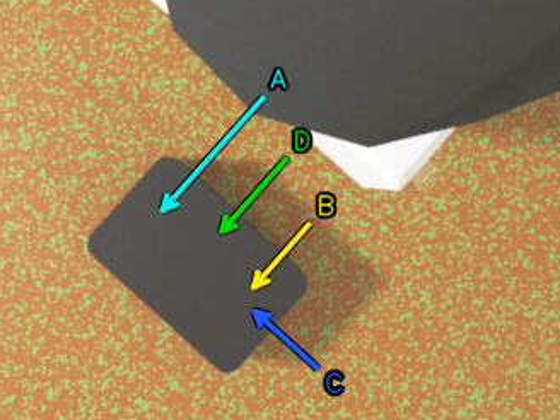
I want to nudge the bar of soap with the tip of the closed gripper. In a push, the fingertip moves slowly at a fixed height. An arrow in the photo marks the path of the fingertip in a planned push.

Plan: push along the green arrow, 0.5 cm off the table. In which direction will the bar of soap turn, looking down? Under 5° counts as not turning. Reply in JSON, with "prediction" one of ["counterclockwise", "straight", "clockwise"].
{"prediction": "straight"}
